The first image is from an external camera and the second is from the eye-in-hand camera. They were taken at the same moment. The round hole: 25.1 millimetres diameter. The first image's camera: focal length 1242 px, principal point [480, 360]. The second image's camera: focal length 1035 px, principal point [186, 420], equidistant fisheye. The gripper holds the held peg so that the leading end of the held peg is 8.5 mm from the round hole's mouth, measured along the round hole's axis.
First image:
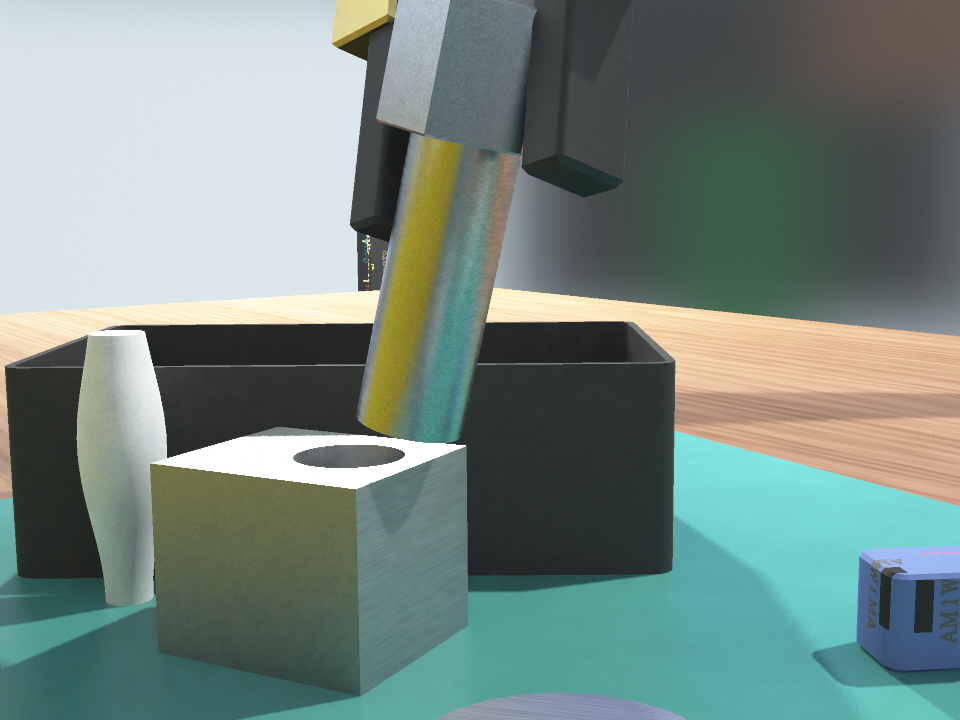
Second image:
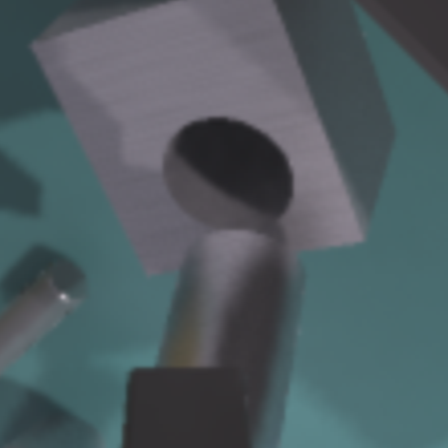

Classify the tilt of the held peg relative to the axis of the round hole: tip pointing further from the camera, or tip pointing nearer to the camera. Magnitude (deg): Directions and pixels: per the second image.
9° nearer

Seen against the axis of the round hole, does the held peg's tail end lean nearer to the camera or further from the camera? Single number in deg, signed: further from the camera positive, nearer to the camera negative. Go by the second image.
9

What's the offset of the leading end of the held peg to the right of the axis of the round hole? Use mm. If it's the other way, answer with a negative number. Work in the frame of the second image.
10

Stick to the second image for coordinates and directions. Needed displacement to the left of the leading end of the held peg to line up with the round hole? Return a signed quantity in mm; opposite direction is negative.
10

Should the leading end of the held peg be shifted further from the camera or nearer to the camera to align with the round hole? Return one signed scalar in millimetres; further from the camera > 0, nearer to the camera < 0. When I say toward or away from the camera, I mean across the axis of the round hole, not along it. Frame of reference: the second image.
-12

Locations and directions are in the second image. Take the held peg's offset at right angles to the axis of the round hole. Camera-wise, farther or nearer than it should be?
Farther

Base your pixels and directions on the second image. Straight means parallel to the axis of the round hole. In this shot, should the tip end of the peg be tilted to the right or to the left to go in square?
It should be tilted to the right.

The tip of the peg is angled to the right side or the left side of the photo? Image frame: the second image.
It is angled to the left side.
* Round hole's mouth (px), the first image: [349, 455]
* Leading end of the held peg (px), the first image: [409, 424]
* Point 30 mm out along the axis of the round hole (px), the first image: [346, 322]
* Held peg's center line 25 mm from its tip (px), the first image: [431, 313]
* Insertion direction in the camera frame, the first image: [0.01, 0.99, 0.14]
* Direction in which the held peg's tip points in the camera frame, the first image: [-0.20, 0.95, 0.23]
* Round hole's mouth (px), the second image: [227, 176]
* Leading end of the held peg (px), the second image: [243, 272]
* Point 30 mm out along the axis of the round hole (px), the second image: [177, 271]
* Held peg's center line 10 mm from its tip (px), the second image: [235, 314]
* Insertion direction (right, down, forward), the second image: [0.30, -0.69, 0.66]
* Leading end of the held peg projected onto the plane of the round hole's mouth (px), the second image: [255, 247]
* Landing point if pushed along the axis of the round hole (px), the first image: [409, 462]

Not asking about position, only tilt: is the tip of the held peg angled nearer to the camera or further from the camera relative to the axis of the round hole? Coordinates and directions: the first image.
Further

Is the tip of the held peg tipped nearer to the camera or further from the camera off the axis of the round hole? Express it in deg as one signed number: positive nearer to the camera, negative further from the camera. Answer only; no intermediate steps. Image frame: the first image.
-7

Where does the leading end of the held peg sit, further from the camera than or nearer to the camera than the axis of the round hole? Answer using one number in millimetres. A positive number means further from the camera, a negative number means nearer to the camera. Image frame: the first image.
-9
